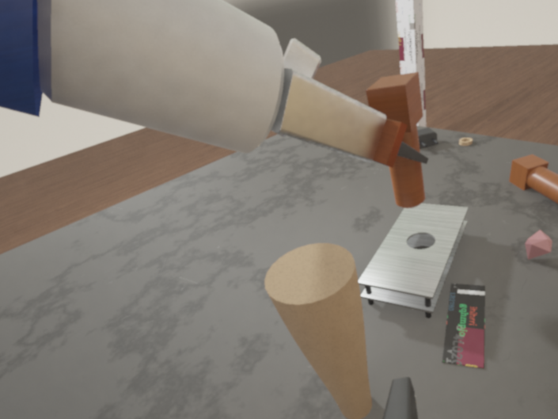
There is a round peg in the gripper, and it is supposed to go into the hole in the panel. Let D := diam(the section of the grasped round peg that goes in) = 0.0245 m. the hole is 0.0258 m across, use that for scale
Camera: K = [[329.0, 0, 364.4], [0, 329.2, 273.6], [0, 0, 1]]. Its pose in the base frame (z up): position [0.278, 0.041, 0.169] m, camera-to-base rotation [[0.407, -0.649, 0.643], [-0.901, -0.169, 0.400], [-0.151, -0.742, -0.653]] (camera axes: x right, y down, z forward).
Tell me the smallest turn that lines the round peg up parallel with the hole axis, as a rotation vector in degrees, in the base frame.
[4, 2, 0]

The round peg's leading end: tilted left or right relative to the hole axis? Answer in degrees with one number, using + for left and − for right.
-4

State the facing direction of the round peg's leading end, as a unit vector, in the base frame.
[0.03, -0.06, -1.00]

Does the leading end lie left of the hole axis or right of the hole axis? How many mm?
7 mm left

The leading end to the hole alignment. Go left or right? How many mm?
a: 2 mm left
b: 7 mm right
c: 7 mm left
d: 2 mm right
b
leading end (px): [410, 201]
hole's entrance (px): [420, 240]
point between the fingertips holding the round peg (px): [410, 155]
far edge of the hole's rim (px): [420, 232]
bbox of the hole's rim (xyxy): [406, 232, 435, 249]
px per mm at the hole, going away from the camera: 0.7
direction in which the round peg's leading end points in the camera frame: [0.22, 0.73, 0.65]
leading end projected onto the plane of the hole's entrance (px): [413, 239]
